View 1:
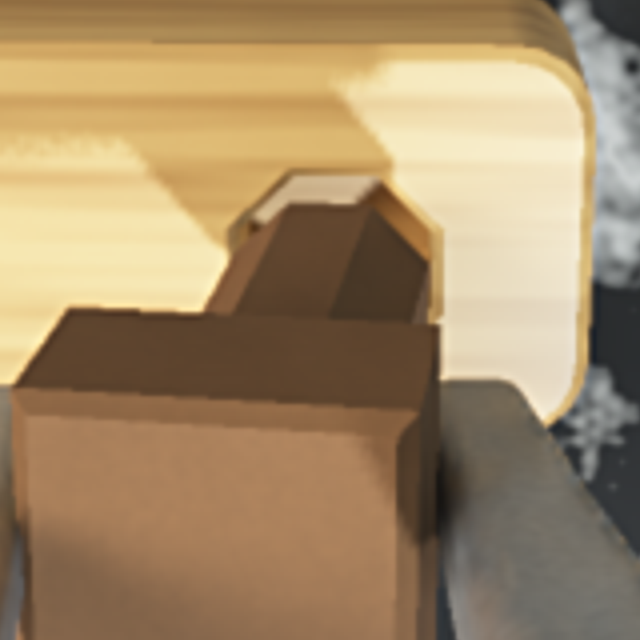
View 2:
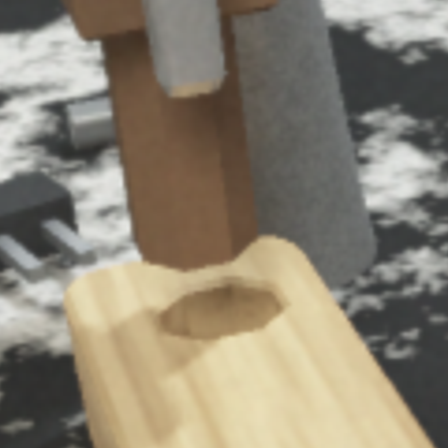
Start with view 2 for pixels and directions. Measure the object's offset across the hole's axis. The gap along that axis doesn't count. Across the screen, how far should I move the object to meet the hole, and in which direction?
1.5 mm to the right
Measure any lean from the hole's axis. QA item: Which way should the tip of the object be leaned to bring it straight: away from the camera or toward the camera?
The tip should be leaned 6.4° toward the camera.
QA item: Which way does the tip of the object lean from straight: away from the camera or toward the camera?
The tip leans 6.4° away from the camera.
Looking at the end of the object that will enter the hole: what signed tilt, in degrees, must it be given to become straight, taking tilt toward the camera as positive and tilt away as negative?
6.4°
